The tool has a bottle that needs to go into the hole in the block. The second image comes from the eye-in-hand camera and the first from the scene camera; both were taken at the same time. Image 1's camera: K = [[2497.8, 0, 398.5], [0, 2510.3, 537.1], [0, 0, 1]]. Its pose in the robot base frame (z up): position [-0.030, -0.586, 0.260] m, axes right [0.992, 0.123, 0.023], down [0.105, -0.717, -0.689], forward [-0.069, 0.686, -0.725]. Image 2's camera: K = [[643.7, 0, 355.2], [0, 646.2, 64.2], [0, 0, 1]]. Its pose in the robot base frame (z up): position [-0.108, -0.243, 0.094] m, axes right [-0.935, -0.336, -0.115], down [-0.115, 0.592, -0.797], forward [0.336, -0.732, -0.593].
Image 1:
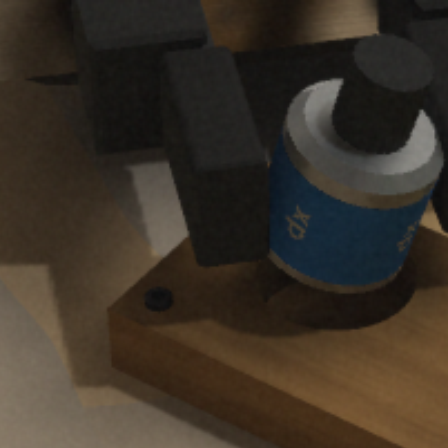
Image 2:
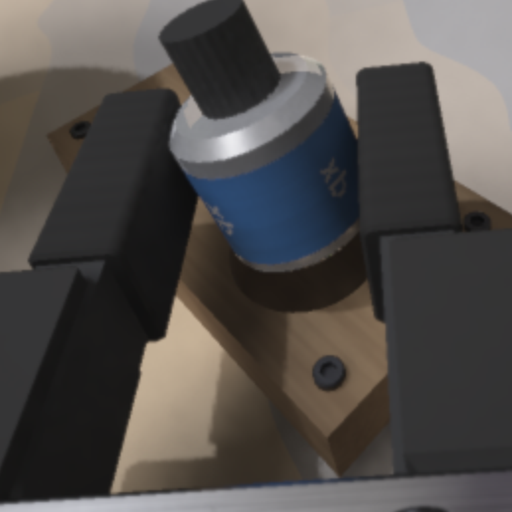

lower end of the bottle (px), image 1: [326, 244]
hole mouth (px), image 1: [336, 276]
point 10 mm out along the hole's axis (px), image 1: [336, 224]
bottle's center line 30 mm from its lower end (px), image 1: [381, 95]
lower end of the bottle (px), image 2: [309, 219]
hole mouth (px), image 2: [305, 242]
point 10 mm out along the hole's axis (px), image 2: [295, 200]
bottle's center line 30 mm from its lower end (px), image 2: [222, 57]
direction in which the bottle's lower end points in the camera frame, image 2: [0.35, 0.82, 0.46]
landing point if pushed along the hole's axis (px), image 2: [315, 244]
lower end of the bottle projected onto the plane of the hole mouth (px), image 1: [326, 275]

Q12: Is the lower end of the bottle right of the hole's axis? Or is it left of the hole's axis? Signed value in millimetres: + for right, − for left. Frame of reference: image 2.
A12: 1.4

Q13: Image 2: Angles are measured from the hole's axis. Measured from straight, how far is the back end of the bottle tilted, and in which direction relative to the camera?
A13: 10°, away from the camera

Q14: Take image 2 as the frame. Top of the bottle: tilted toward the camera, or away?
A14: Away

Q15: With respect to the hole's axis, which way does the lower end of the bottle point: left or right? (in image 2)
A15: right

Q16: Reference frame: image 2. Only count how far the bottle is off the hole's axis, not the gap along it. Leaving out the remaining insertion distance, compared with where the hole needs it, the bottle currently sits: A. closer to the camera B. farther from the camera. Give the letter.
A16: A
